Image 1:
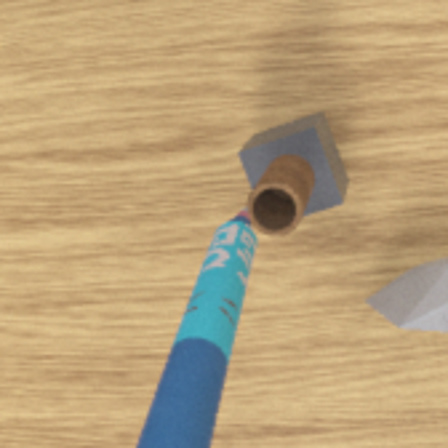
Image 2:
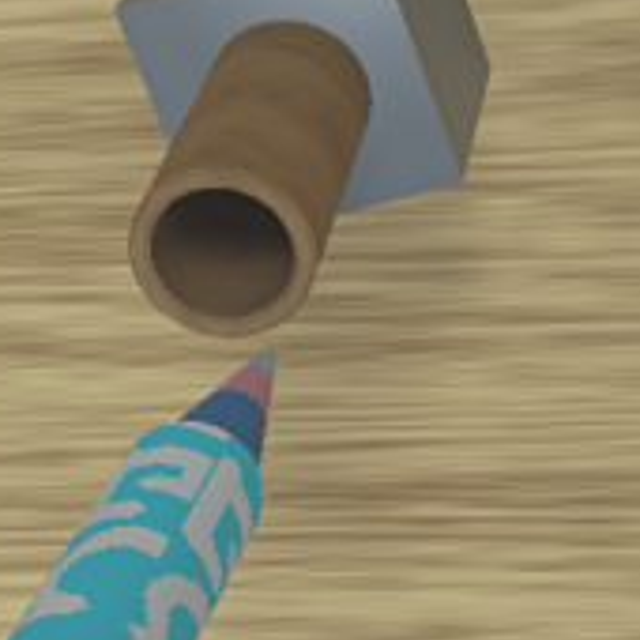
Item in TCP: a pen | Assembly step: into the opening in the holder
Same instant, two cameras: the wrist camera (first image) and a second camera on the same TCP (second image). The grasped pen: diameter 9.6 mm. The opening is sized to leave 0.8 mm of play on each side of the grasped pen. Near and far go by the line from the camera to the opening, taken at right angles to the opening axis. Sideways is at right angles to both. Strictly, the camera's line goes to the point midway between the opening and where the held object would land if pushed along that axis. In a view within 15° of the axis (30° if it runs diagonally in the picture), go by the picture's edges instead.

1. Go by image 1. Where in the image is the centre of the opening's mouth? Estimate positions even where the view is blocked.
(274, 209)
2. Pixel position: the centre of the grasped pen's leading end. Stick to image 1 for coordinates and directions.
(245, 208)
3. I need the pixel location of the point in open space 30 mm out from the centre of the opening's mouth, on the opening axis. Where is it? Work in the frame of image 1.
(253, 249)
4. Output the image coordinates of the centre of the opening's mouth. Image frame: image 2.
(221, 256)
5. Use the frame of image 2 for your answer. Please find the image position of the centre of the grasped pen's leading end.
(270, 353)
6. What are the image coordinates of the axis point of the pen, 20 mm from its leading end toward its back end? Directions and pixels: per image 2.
(196, 483)
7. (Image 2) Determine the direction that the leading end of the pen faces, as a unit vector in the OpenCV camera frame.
[0.16, -0.35, 0.92]
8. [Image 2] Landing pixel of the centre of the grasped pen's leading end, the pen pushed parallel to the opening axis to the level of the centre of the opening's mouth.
(291, 294)
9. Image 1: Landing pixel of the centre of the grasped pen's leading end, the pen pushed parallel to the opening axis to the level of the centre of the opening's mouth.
(252, 198)
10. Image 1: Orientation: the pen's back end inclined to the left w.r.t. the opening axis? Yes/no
no
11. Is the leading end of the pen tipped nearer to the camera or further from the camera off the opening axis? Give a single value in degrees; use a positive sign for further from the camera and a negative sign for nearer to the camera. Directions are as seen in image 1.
-1.0
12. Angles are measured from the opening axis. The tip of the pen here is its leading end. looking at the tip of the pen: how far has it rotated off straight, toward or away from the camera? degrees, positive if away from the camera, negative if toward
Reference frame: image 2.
+1.9°
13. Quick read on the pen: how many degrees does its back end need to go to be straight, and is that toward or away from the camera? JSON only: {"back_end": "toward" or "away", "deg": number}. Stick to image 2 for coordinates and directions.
{"back_end": "away", "deg": 1.9}
